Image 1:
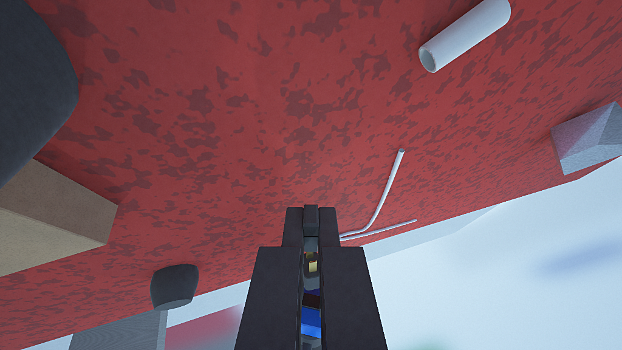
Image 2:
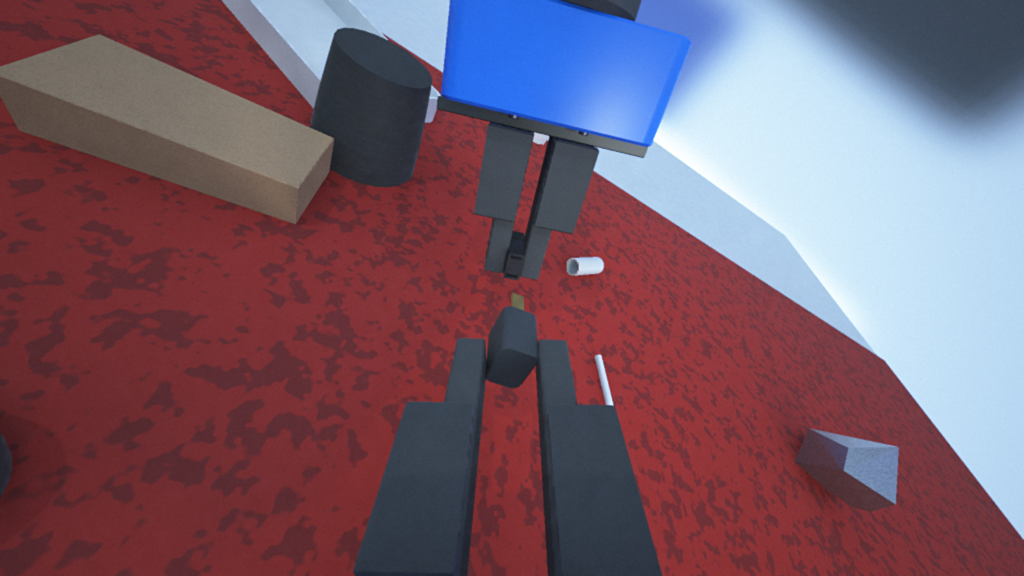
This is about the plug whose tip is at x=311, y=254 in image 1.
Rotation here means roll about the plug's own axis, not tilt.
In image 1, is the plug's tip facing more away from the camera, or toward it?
Toward
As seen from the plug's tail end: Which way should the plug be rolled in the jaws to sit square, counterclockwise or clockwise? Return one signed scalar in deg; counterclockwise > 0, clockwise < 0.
24
